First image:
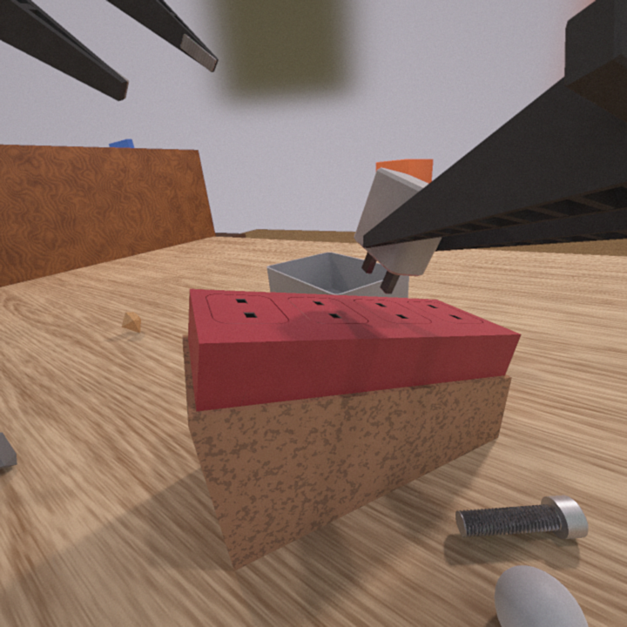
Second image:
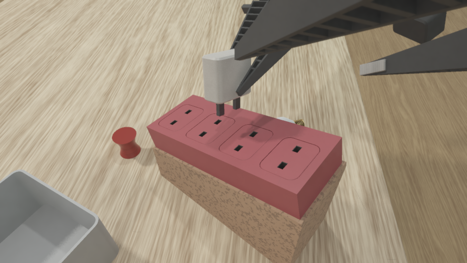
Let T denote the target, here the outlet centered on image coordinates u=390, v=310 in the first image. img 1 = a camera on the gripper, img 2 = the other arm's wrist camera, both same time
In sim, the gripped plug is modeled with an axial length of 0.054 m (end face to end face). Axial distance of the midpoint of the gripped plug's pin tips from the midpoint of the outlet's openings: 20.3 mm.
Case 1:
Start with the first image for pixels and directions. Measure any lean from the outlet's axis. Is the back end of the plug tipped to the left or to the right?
right
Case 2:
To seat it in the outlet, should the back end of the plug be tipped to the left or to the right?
left
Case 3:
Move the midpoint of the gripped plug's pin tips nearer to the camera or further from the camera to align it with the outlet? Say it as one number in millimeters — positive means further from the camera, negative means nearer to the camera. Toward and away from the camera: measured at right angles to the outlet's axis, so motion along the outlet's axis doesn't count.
21.3
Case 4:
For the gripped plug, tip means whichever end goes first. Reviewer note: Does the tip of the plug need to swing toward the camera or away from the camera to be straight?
The tip needs to swing 12.6° toward the camera.
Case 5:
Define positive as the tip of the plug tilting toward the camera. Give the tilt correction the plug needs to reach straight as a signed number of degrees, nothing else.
12.6
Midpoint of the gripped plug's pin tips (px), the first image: (375, 280)
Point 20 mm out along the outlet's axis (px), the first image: (398, 280)
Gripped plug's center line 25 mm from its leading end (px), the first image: (392, 239)
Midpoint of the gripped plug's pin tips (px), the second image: (228, 111)
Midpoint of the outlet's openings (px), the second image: (210, 127)
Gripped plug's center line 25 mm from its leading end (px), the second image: (228, 85)
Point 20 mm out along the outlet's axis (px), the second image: (205, 111)
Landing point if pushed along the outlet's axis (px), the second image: (233, 129)
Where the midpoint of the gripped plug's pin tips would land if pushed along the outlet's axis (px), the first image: (367, 314)
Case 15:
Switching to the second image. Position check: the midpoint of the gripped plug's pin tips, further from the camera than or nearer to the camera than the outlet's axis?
Nearer
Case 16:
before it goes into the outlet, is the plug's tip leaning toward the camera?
yes
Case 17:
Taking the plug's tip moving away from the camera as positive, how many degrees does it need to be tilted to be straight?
9.6°
